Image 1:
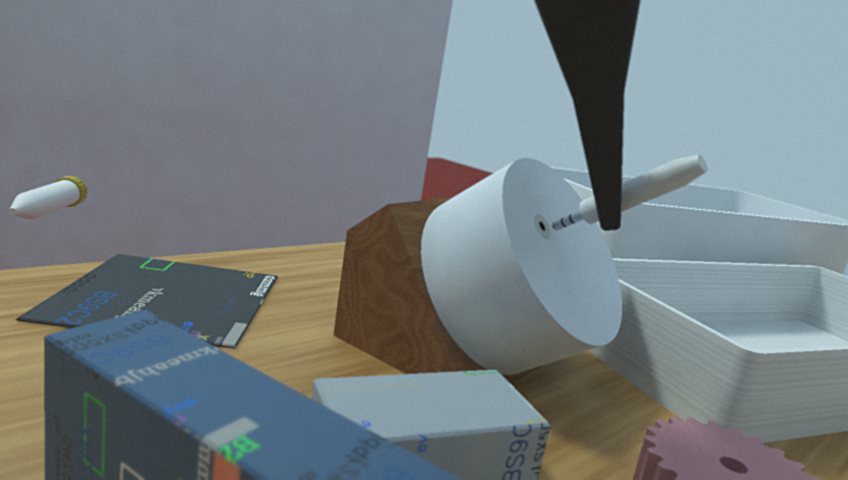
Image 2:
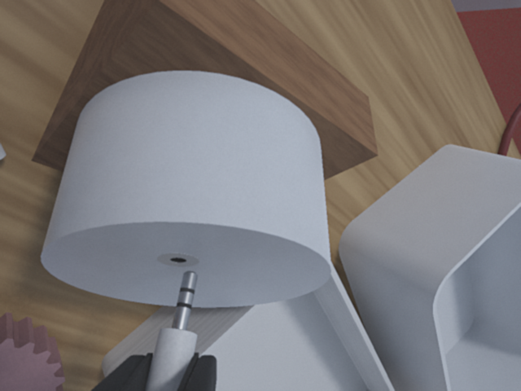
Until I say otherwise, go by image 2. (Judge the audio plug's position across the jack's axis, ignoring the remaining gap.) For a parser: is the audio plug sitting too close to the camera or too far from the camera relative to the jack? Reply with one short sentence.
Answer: It is too far from the camera.
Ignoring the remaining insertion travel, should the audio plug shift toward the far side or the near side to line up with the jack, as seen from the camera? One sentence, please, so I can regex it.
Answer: It should shift toward the near side.
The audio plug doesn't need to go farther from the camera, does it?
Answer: No, it doesn't.
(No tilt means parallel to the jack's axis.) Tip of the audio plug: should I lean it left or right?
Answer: Left.
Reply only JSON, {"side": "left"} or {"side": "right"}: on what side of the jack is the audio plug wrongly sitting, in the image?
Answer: {"side": "right"}
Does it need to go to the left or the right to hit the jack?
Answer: left
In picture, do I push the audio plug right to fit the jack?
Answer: No
